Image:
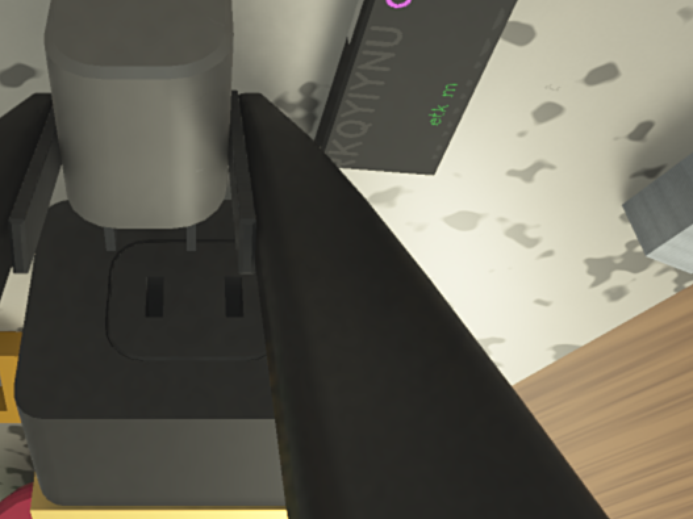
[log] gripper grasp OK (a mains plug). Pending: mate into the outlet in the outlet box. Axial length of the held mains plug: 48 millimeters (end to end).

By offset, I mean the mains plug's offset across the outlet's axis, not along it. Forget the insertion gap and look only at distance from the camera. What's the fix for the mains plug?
Move it toward the camera.
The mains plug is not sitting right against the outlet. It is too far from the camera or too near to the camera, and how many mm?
Too far from the camera, by 7.4 mm.
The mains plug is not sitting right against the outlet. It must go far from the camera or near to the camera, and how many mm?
Near to the camera, by 7.4 mm.
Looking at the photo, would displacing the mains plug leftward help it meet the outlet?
No
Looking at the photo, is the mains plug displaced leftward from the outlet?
Yes
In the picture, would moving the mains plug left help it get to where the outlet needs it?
No
